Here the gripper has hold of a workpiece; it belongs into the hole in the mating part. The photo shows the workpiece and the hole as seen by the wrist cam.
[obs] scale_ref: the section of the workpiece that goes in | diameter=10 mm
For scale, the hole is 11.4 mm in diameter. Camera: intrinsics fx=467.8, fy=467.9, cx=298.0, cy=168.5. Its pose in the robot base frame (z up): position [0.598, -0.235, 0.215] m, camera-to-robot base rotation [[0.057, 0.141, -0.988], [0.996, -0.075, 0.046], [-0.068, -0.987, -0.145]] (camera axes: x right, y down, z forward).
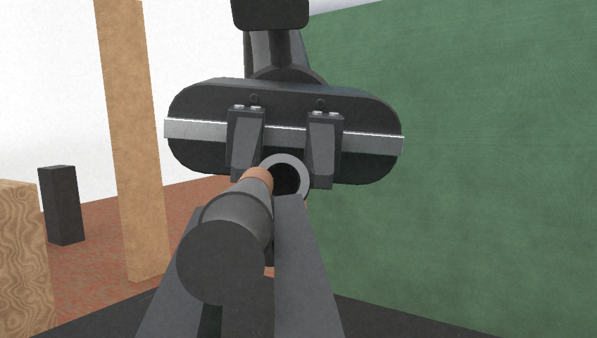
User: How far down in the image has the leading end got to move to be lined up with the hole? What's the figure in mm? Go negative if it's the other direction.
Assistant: -0.6

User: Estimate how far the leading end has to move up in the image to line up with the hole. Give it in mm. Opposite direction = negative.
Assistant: 0.6

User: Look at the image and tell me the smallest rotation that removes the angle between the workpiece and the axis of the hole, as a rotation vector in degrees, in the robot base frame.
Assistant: [-1, -11, 2]

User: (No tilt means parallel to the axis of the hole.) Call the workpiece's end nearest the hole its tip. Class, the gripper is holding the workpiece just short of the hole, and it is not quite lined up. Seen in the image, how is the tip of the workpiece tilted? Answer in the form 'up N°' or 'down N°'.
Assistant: up 12°

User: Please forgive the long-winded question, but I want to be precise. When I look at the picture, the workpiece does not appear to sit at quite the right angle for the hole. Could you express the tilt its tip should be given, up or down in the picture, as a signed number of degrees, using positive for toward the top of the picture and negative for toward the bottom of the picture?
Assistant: -12°

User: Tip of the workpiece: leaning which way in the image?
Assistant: Right

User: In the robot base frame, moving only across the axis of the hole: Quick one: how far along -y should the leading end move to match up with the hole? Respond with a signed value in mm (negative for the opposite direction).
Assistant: -7.4

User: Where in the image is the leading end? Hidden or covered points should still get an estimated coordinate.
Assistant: (257, 182)

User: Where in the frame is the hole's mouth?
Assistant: (281, 181)

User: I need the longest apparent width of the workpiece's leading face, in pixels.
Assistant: 32 px

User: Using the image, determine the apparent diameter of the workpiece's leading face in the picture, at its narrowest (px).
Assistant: 31 px

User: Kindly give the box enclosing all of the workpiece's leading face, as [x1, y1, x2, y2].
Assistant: [241, 167, 272, 198]

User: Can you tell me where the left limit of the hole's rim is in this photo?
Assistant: (263, 181)

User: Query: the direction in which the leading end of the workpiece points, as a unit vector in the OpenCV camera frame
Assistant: [-0.01, -0.13, 0.99]

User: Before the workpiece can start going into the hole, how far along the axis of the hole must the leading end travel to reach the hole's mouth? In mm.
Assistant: Can't tell exactly from nearly end-on: about 0 to 14 mm. A look from the side would help.

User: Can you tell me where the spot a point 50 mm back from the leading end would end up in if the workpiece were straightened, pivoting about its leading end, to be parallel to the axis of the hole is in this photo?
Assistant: (245, 173)

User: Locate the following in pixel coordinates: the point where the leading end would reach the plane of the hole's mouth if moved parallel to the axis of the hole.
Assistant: (257, 183)
